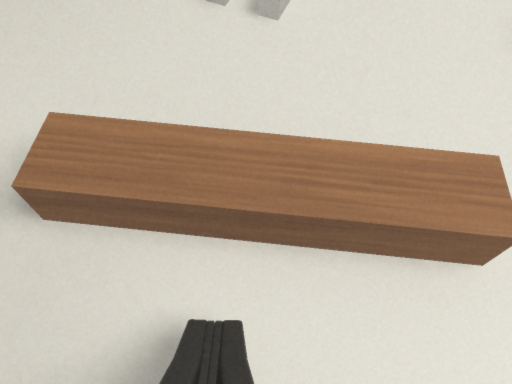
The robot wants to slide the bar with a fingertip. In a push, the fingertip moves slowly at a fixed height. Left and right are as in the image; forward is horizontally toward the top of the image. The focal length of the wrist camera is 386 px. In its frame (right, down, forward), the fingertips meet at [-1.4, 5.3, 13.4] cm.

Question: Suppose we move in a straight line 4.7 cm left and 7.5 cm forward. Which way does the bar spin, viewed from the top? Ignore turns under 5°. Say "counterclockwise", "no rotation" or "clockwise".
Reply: clockwise

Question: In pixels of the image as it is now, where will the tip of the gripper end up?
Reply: [119, 165]

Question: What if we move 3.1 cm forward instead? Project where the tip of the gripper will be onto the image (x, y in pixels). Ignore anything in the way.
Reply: [219, 257]

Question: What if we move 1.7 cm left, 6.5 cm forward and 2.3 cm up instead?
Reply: [177, 151]
